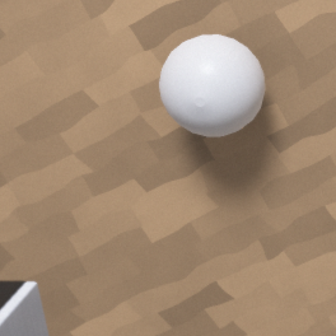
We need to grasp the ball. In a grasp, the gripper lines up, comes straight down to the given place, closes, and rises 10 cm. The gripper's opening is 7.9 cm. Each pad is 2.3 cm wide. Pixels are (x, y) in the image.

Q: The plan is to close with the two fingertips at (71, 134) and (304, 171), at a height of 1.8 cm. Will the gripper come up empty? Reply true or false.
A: true
